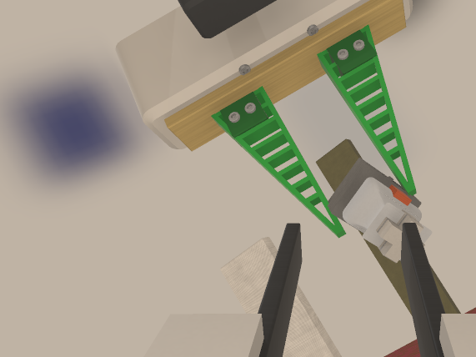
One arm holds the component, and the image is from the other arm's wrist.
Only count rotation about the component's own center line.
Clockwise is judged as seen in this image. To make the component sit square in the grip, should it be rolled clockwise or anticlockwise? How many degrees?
clockwise, 26 deg
